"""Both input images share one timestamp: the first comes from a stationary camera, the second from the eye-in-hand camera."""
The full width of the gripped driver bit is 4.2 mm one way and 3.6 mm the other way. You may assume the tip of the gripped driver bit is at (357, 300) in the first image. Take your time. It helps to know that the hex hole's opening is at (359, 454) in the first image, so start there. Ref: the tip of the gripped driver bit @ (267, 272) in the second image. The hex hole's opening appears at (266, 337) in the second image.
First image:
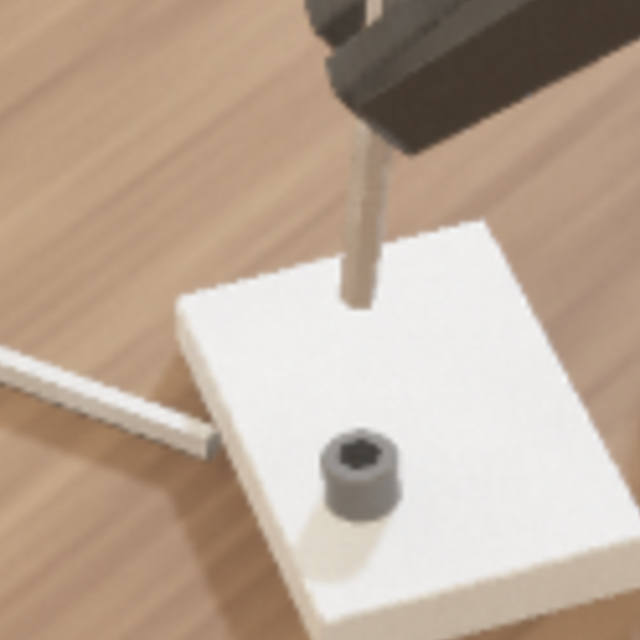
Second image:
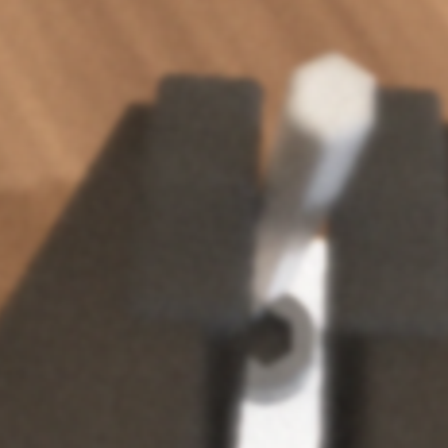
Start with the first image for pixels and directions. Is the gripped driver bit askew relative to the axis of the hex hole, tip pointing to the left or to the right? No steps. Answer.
Left

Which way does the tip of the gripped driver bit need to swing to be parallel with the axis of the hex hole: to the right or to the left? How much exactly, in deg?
8° right

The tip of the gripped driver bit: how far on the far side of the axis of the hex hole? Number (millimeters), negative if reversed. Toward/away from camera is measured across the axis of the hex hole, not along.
0

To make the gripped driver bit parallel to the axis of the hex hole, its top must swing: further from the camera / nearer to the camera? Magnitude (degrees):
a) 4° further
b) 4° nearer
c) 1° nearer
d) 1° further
b

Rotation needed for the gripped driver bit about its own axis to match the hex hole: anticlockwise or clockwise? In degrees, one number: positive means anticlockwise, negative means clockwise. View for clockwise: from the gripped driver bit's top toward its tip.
6
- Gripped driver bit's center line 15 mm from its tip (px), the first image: (368, 185)
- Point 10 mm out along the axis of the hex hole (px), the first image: (354, 386)
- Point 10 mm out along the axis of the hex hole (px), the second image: (266, 304)
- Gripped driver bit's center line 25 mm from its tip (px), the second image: (286, 219)
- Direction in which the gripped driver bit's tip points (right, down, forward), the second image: [-0.02, 0.33, 0.94]
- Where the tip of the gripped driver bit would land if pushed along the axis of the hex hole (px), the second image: (265, 347)
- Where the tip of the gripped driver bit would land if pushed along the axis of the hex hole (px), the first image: (367, 453)

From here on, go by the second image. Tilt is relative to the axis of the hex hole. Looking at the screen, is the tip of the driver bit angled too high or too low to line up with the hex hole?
Too high

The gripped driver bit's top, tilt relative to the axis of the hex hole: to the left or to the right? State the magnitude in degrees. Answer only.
2° right
